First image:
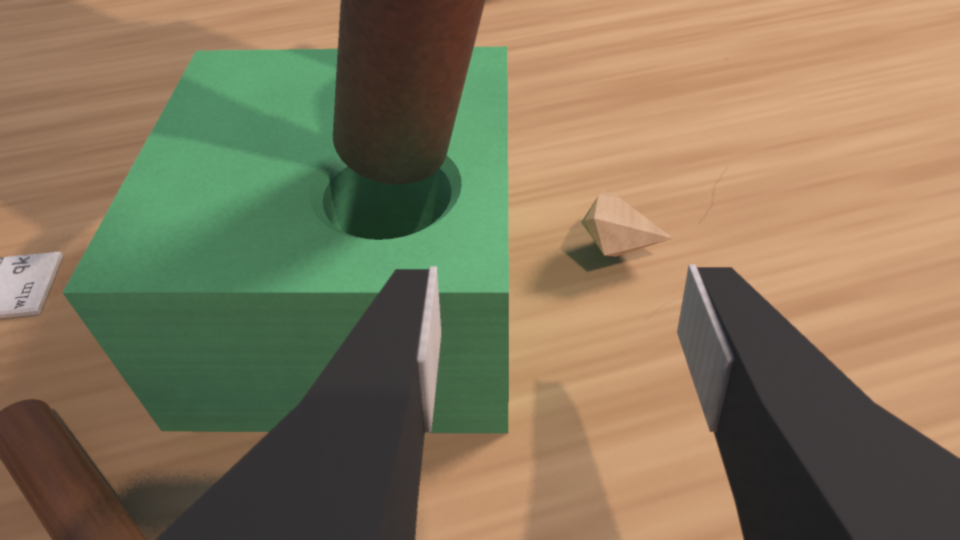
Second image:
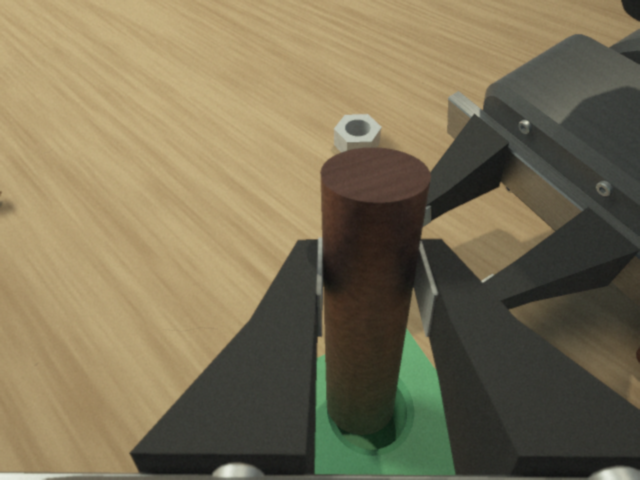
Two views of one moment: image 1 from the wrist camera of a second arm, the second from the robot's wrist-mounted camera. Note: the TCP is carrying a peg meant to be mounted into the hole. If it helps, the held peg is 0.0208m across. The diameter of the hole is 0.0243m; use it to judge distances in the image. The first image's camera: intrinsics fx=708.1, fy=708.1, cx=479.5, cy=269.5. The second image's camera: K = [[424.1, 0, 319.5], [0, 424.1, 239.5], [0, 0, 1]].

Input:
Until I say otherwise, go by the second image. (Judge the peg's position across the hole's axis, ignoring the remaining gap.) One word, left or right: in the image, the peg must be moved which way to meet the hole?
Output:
right
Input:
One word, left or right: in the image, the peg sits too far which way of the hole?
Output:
left
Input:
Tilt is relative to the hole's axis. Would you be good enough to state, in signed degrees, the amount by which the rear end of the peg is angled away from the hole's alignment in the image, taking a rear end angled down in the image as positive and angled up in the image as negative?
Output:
-16°
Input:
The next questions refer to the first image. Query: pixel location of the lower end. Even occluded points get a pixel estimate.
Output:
[391, 140]
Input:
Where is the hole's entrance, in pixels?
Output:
[386, 186]
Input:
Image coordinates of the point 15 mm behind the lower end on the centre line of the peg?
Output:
[400, 76]
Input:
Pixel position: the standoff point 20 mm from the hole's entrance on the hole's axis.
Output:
[370, 94]
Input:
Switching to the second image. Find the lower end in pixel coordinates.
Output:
[360, 401]
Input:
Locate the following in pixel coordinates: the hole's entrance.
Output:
[370, 407]
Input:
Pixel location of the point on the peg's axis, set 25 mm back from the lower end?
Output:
[363, 351]
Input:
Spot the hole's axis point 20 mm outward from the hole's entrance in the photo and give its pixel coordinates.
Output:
[375, 389]
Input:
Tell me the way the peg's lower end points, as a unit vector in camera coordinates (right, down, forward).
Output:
[0.02, 0.78, 0.62]
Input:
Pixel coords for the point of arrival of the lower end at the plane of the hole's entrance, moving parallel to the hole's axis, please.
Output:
[358, 408]
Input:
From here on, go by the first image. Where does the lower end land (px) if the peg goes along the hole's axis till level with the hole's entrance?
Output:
[396, 174]
